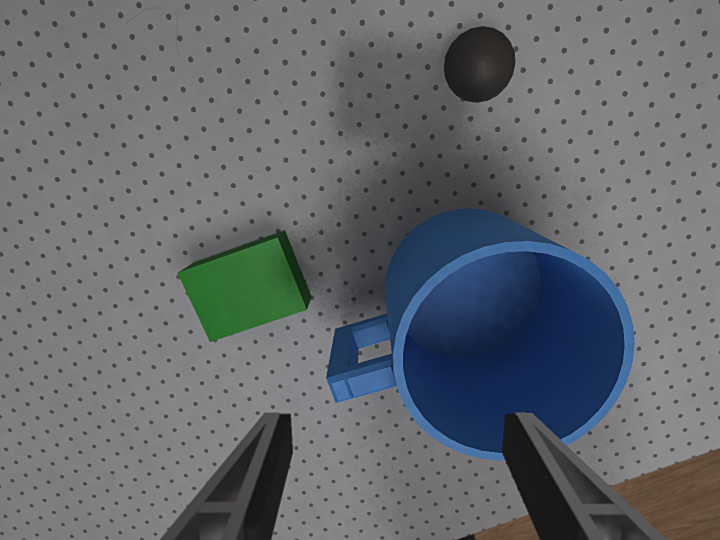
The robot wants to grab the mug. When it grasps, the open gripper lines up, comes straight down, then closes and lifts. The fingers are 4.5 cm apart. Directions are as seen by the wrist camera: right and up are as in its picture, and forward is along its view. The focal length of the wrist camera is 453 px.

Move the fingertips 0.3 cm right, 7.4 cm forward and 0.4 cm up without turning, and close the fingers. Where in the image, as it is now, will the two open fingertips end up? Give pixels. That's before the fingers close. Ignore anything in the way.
(330, 352) and (449, 352)

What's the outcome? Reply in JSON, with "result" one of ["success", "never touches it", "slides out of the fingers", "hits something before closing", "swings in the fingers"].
{"result": "success"}

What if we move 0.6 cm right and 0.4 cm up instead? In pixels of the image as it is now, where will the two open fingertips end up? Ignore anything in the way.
(322, 414) and (532, 414)
